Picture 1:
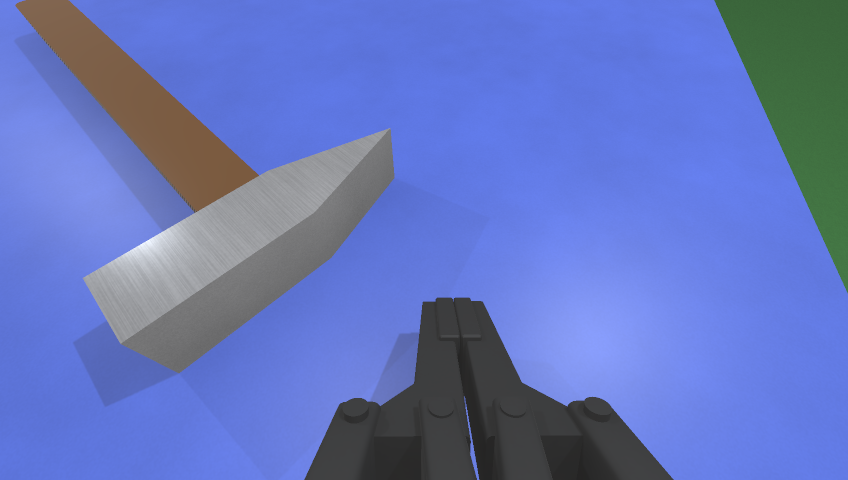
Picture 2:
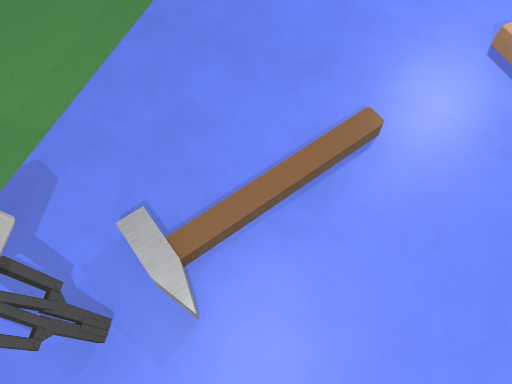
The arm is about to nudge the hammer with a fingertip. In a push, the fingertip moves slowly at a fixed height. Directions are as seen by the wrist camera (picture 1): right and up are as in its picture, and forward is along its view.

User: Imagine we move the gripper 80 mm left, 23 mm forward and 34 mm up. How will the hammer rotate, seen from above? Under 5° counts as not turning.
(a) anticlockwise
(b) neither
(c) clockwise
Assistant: b
